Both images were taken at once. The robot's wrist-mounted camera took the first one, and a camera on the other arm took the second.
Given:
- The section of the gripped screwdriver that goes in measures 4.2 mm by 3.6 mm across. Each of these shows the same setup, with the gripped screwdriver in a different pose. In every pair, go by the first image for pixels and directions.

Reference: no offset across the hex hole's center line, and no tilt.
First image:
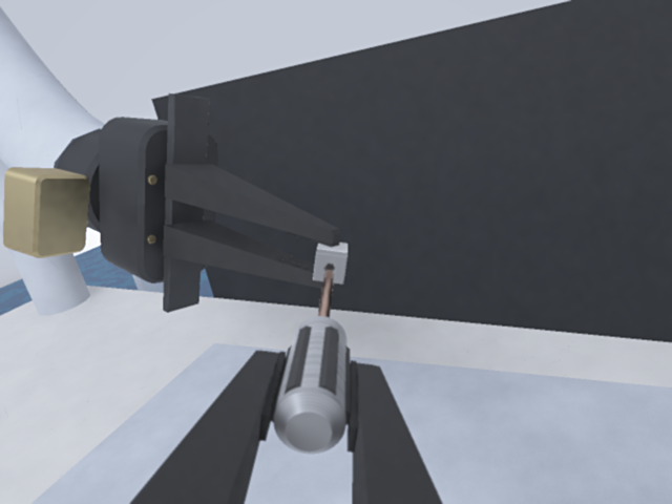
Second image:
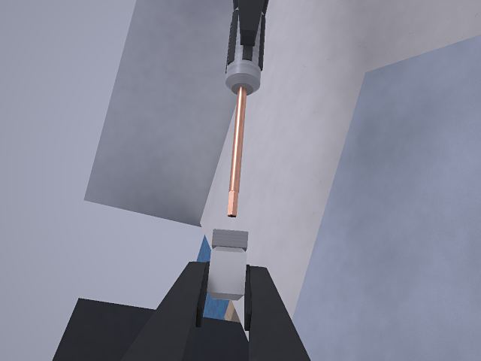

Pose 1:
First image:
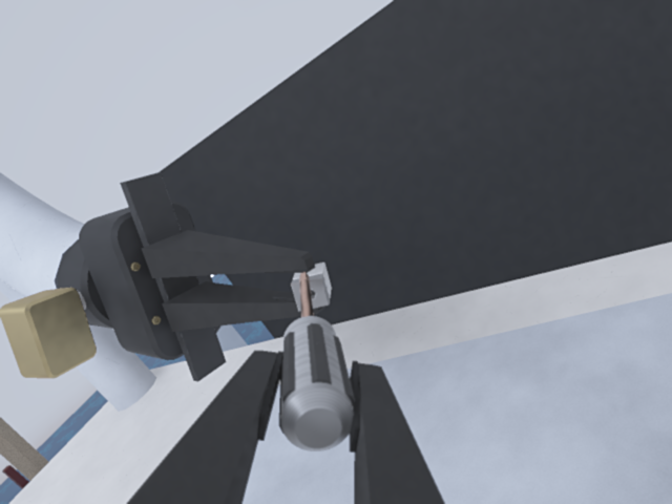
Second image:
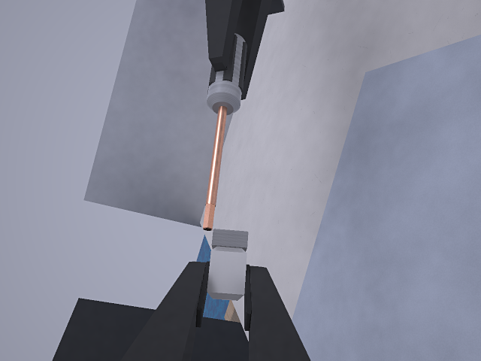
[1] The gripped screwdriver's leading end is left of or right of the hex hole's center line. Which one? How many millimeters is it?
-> left, 4 mm

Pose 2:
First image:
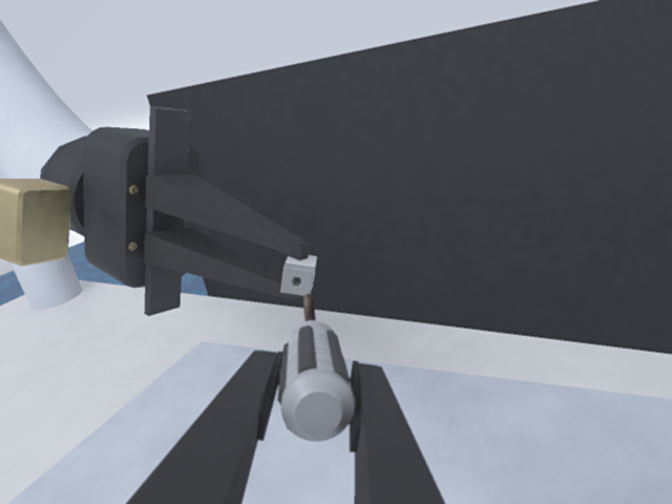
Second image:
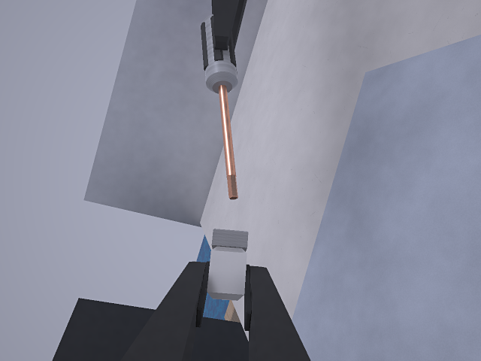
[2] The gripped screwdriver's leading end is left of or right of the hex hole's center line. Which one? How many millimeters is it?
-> right, 7 mm
